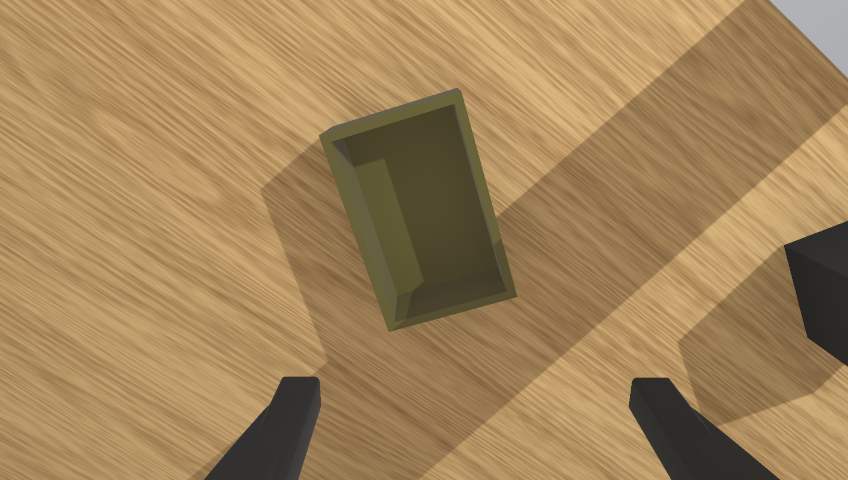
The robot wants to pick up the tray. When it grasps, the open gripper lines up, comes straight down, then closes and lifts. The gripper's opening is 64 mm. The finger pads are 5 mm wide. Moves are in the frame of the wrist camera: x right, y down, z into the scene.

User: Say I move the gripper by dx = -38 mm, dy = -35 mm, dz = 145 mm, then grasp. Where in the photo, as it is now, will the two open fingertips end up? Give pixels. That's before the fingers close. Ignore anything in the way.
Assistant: (296, 232) and (432, 233)

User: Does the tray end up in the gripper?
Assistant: Yes.
